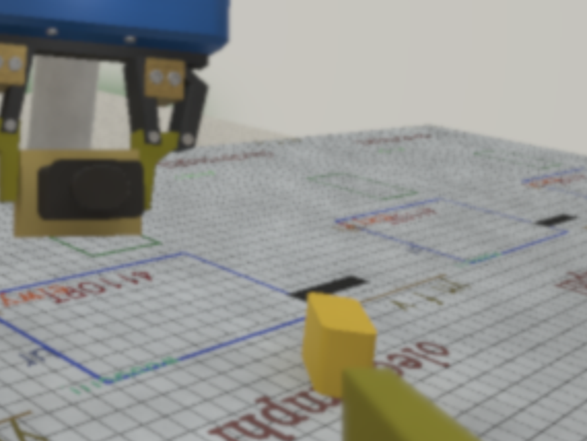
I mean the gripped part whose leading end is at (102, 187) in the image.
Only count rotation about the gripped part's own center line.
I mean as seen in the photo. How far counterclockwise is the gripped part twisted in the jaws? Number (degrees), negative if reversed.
4
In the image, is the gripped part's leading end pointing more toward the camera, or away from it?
toward
